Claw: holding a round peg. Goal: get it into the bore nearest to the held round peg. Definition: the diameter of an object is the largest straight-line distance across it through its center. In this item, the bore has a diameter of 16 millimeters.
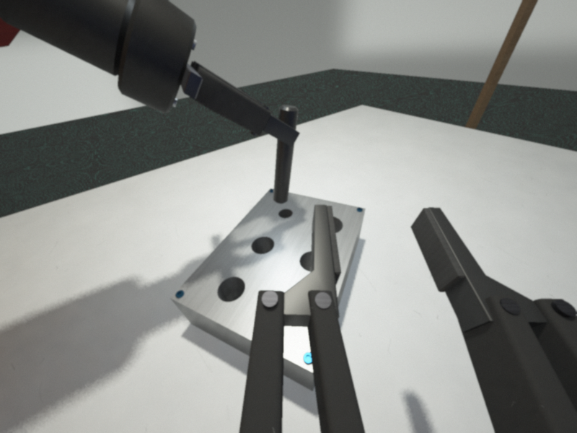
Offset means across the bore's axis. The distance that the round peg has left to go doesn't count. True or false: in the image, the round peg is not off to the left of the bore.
False
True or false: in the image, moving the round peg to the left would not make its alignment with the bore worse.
False
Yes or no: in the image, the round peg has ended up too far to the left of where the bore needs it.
Yes
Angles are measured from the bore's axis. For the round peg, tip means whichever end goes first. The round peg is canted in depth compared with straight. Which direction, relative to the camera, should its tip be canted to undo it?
Away from the camera
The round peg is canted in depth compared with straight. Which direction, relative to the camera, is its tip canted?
Toward the camera
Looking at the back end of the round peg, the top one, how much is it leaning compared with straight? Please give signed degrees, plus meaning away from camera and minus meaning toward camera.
+5.0°
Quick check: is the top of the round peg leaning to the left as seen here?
No.
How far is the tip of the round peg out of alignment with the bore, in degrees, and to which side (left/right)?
10.0 degrees, left
